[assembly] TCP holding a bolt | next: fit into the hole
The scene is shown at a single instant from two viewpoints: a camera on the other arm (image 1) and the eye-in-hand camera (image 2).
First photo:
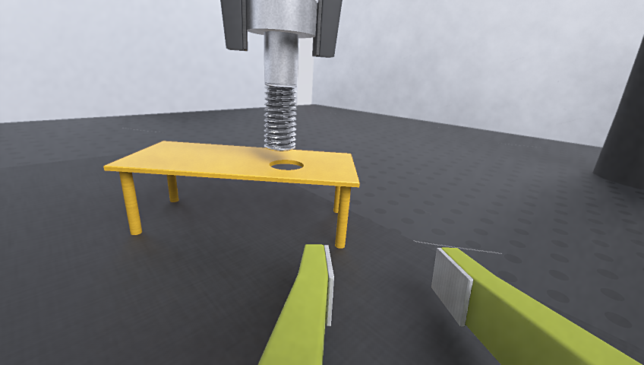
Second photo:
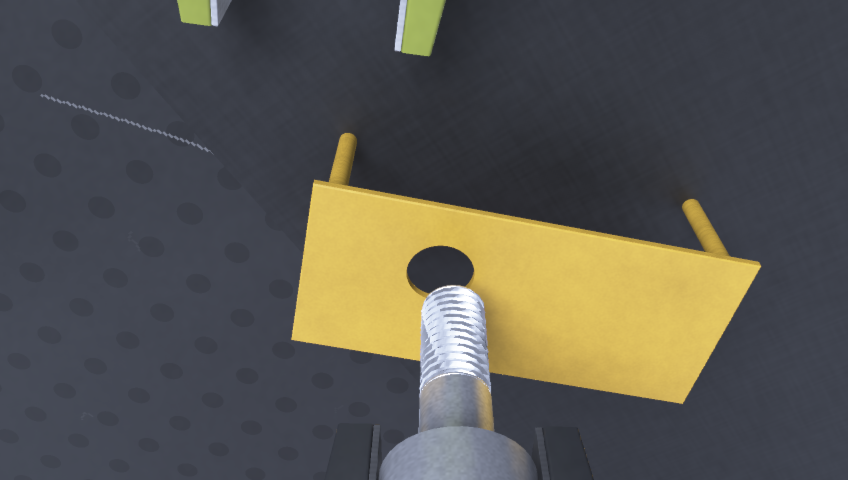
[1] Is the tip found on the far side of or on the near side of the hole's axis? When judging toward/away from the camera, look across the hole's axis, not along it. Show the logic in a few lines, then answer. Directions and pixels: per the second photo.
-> The second photo: tip at (452, 308), hole at (440, 273)
The first photo: tip at (279, 147), hole at (286, 164)
Let g be the gap along the axis, d the offset away from the second photo's camera, and s the offset to the right in the second photo
s ≈ 3.0 mm
In the second photo it looks 8.7 mm out along the axis: 0.59 g + 0.8 d - 0.01 s = 8.7
In the first photo it looks 8.6 mm out along the axis: 0.95 g + 0.3 d - 0.03 s = 8.6
Solving: g = 7.4 mm, d = 5.4 mm
Final answer: far side
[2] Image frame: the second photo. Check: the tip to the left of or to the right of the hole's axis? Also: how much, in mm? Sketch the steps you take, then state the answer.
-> Tip at (452, 308), hole at (440, 273)
Gap along the axis ≈ 7.5 mm
Pushed straight in, it lands at (452, 290)
Its miss has a component of 11.7 px right
Scale that way ≈ 3.89 px/mm
Offset = 11.7 / 3.89 = 3.0 mm
Final answer: 3.0 mm right
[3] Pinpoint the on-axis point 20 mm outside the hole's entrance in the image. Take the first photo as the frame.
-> (287, 124)
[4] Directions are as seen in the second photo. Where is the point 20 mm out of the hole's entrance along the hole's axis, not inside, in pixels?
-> (440, 324)
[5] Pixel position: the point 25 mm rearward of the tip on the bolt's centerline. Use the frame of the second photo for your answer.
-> (454, 379)
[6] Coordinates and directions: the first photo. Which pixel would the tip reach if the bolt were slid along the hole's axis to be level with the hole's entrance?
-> (279, 161)
